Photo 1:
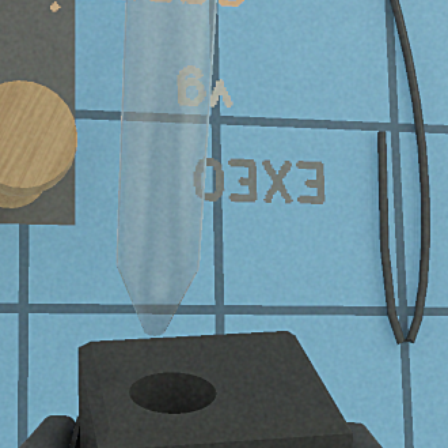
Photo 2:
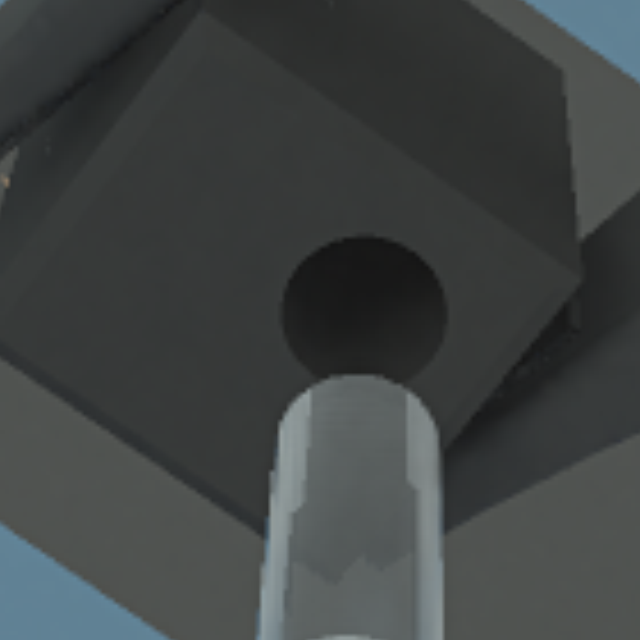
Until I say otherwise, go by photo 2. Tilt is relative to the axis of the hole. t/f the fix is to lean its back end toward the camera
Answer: false

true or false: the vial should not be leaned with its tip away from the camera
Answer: true

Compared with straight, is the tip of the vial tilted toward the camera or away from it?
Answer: The tip is tilted 3° away from the camera.

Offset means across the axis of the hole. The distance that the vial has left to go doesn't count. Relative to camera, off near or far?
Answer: Far
